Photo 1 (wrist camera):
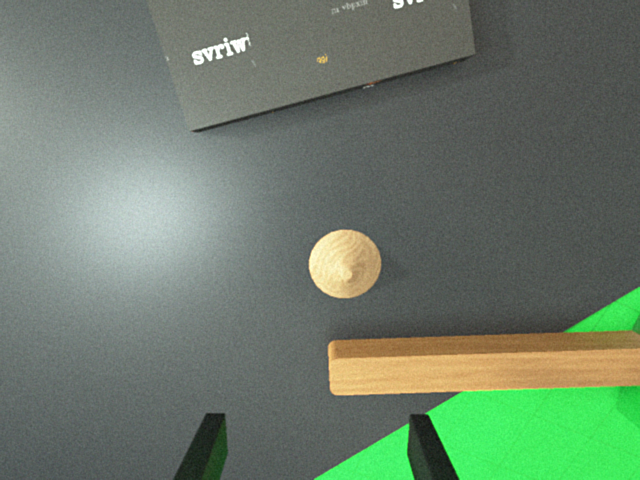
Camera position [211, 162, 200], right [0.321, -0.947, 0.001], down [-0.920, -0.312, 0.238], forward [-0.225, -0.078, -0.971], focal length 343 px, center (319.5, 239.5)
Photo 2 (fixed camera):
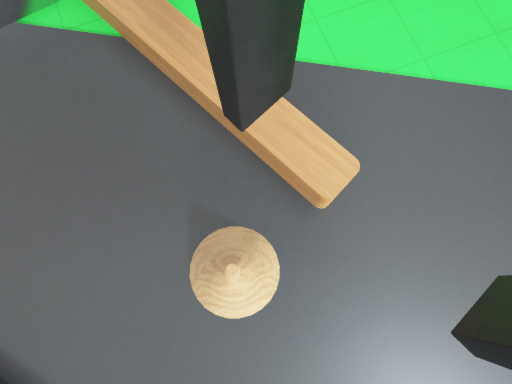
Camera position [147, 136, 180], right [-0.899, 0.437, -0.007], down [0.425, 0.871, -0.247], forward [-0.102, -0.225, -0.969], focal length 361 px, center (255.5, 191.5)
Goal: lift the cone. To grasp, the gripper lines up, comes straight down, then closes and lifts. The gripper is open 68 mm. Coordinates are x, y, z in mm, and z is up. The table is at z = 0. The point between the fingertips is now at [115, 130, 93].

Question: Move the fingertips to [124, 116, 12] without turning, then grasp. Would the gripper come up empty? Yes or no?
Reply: Yes
